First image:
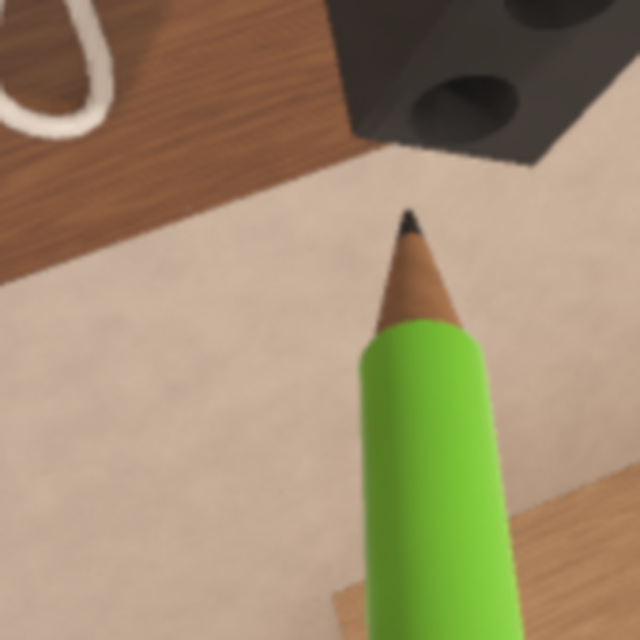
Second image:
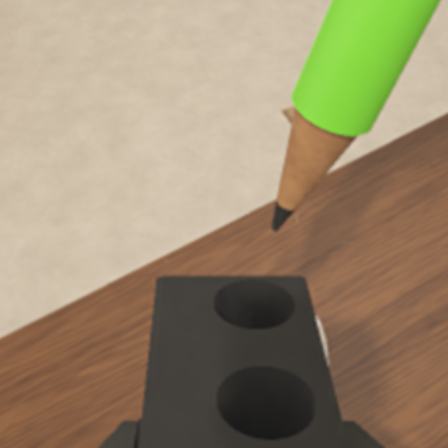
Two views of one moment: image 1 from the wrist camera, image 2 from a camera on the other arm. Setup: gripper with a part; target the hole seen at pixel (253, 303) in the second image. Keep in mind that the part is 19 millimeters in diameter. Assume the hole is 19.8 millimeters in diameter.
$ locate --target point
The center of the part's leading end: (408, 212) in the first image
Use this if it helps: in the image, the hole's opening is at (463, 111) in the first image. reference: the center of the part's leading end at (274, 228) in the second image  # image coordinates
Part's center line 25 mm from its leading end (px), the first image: (416, 310)
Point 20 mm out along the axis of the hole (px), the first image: (489, 207)
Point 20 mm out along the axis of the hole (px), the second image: (257, 231)
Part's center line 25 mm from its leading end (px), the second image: (311, 152)
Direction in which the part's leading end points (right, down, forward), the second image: [-0.27, 0.75, 0.61]
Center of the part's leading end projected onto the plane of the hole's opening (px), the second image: (272, 269)
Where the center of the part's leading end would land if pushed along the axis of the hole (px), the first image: (395, 155)
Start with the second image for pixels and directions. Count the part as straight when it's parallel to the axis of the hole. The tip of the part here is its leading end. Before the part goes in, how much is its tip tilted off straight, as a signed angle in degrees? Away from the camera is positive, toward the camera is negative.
+12°
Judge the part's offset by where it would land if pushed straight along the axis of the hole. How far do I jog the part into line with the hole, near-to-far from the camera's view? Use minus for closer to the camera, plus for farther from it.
-15.1 mm
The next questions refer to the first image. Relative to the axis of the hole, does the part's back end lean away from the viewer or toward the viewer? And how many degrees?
20° toward
